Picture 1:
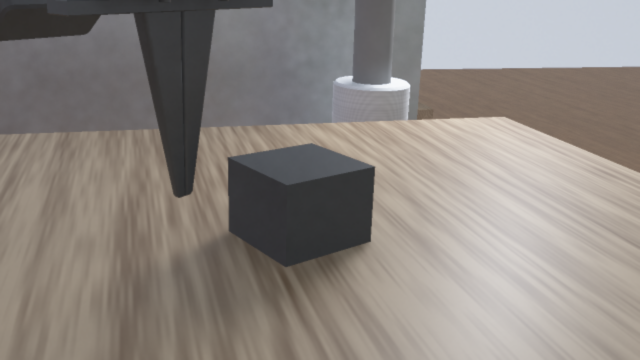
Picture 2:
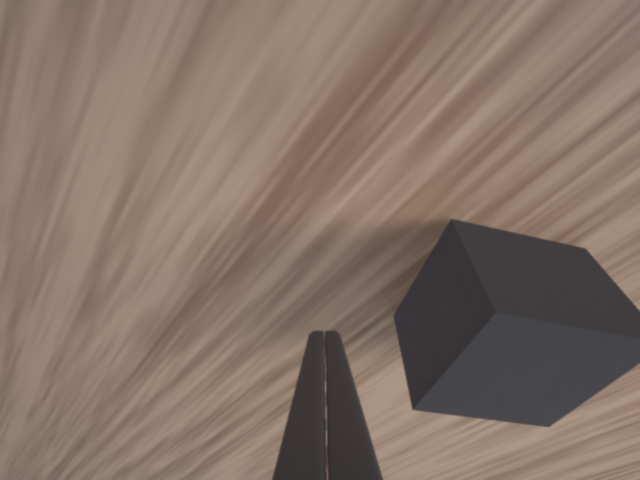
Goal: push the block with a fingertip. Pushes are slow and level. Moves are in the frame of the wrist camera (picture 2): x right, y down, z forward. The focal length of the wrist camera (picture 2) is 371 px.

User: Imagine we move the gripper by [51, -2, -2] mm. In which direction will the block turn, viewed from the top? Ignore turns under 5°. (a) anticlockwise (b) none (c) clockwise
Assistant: c

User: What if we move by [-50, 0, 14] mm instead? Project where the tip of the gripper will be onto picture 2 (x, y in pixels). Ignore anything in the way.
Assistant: [183, 323]

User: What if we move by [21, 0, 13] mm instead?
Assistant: [383, 324]

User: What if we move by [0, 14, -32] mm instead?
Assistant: [326, 428]

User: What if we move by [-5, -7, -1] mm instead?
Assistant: [309, 311]

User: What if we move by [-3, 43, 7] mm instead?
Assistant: [314, 458]

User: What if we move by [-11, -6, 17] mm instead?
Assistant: [292, 304]
